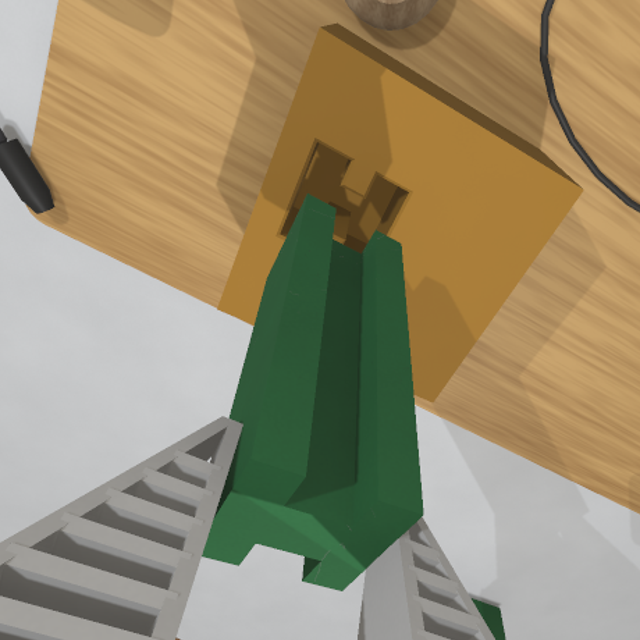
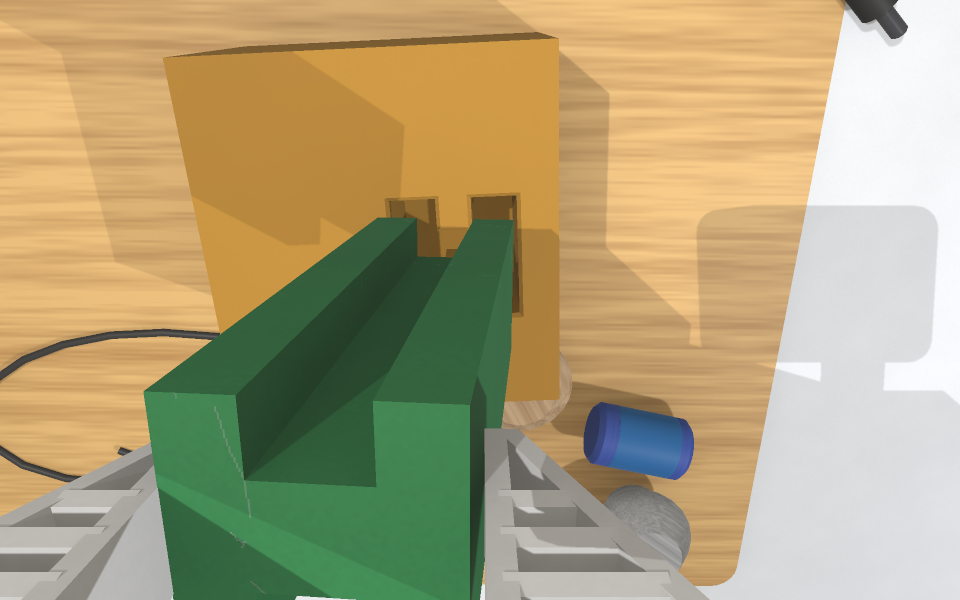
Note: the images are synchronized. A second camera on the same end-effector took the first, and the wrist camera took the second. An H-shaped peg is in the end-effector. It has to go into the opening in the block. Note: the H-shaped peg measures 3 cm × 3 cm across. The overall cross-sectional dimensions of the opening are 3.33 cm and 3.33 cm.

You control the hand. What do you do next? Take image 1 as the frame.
Swing the H-shaped peg's back end 3° left and 7° toward the camera, pivoting on its leading end. Roll it 3° counterclockwise, as seen from its back end. Move the H-shaped peg 5 mm toward the camera. Then guide it straight in.
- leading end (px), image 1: (332, 260)
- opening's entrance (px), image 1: (342, 214)
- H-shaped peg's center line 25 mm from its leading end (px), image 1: (327, 308)
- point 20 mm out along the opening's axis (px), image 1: (338, 234)
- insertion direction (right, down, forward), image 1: [0.00, -0.59, 0.81]
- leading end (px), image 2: (445, 284)
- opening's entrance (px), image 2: (456, 259)
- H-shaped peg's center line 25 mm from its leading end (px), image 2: (428, 318)
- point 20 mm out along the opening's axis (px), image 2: (453, 286)
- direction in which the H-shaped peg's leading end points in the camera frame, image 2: [0.09, -0.28, 0.96]
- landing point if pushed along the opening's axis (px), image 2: (451, 243)
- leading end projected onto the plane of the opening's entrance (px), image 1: (340, 228)

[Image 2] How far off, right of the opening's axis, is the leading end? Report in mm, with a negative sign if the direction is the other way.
-2

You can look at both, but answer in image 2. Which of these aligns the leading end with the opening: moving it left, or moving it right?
right
